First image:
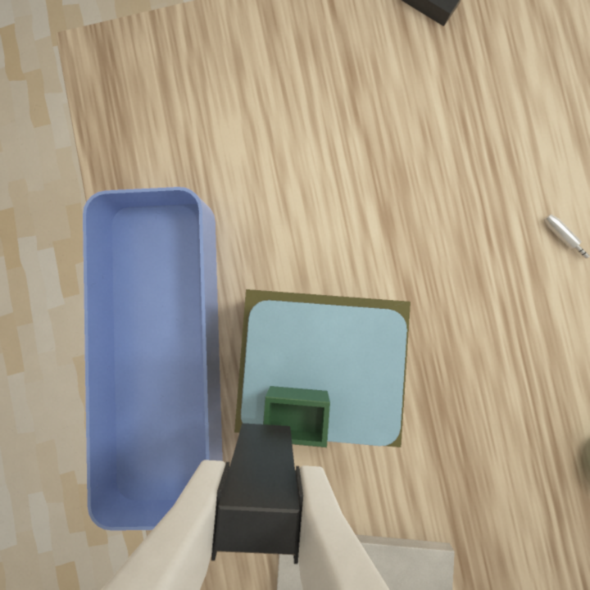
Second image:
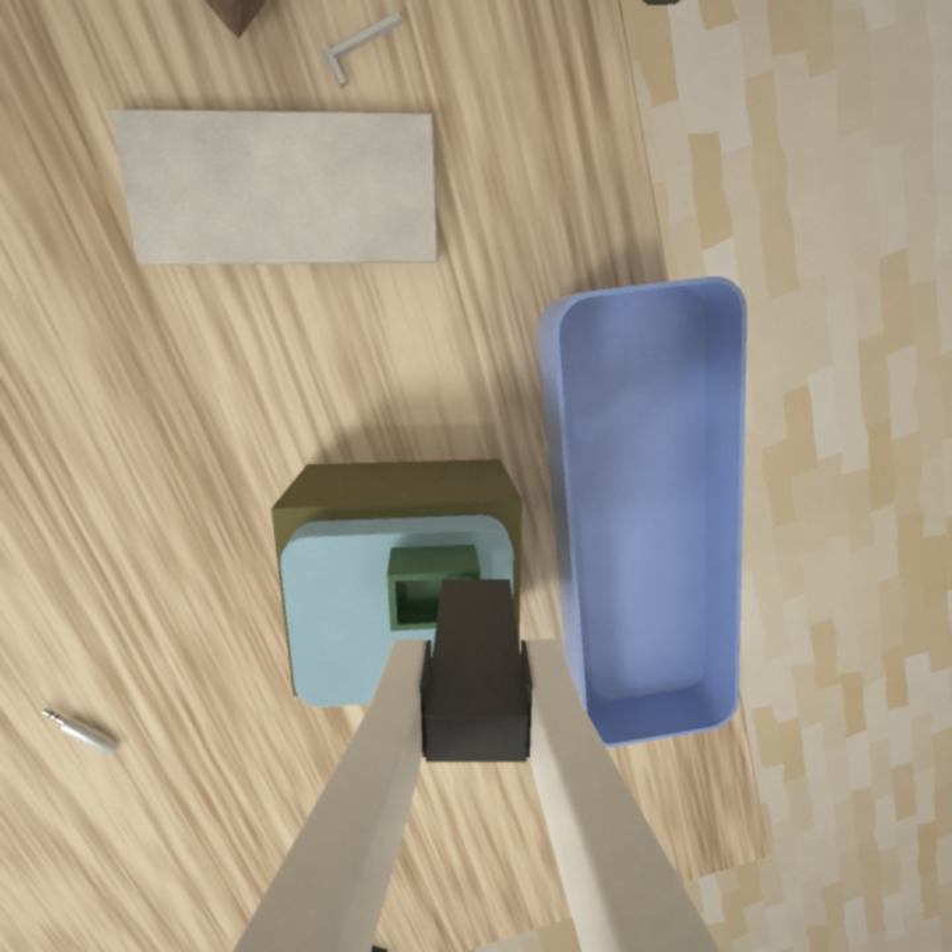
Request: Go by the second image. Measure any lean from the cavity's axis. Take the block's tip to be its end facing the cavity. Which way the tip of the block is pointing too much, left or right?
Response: It points too much to the right.

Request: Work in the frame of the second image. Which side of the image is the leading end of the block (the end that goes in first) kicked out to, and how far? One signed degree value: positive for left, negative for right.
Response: -5.2°

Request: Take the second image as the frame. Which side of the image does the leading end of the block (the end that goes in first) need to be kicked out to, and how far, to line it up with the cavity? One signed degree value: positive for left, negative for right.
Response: 5.2°

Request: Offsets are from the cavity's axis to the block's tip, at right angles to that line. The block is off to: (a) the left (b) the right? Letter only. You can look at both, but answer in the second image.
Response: b

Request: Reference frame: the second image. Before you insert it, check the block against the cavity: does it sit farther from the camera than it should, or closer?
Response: Closer

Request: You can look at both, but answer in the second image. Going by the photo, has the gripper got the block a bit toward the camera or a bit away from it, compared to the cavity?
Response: A bit toward the camera, 4.8 mm.

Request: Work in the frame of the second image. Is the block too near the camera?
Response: Yes
